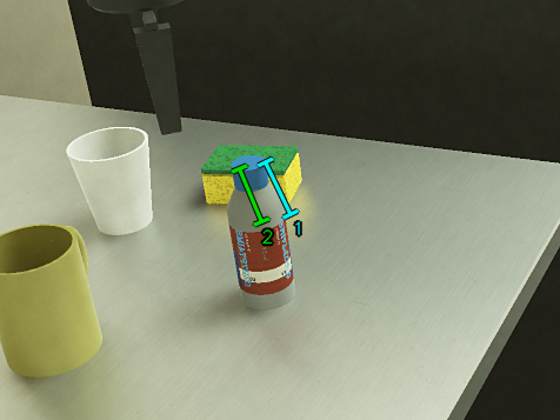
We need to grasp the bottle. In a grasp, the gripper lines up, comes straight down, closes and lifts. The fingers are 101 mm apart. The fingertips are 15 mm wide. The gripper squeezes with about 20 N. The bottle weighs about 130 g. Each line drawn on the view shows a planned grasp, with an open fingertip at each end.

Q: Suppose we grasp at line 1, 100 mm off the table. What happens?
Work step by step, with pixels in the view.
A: Open fingertips: [265, 162] and [290, 214]
Way in: clear.
The fingers overlap it by 27 mm from their tips.
They meet a corner or a slope.
That's too steep for friction to hold.
Answer: It slips out as the fingers close.
